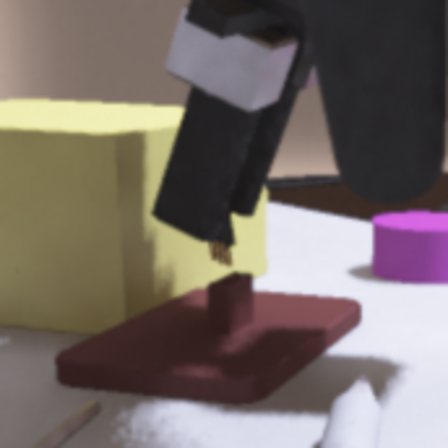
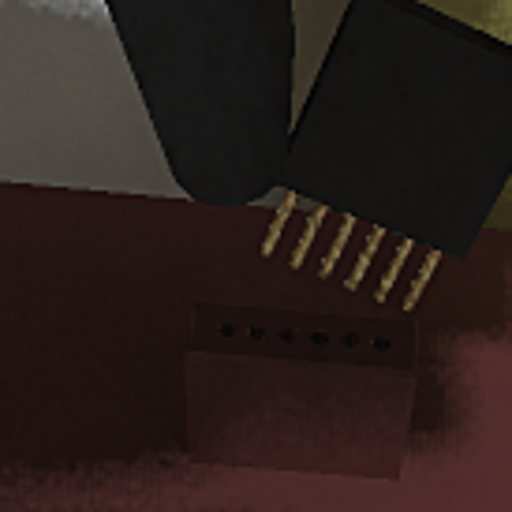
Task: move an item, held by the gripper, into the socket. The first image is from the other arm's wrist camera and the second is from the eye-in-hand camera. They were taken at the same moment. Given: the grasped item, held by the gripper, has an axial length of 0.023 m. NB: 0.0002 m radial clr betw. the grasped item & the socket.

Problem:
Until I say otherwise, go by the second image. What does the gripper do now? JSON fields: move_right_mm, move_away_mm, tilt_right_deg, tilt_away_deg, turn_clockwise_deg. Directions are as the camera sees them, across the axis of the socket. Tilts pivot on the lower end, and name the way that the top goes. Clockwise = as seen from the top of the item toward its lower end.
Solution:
{"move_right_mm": -2.3, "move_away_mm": -3.3, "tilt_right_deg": -19, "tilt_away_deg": -17, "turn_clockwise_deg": 0}

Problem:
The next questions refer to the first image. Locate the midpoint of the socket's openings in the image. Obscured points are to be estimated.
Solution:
[230, 277]

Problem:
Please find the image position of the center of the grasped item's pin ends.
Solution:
[222, 263]

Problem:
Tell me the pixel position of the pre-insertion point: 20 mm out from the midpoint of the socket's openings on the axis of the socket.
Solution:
[228, 208]

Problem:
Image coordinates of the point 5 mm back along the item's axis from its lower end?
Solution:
[220, 247]

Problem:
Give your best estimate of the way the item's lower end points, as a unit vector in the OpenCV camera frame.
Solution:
[0.17, 0.98, -0.08]

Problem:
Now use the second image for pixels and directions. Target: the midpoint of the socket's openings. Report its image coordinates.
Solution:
[304, 336]

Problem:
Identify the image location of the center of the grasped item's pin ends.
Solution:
[337, 281]

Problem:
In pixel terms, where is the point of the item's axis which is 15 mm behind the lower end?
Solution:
[416, 121]

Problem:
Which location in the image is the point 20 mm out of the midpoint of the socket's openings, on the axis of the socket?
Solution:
[317, 142]

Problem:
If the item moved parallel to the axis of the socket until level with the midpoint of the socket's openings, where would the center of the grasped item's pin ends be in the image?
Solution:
[334, 309]

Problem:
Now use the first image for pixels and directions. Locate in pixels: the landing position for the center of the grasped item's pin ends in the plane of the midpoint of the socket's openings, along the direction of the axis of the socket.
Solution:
[223, 275]

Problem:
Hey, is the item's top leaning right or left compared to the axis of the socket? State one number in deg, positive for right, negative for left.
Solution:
-7.1

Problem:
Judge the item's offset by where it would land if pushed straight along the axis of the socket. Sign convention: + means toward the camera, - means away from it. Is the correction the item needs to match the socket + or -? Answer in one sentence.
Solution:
The correction is +.
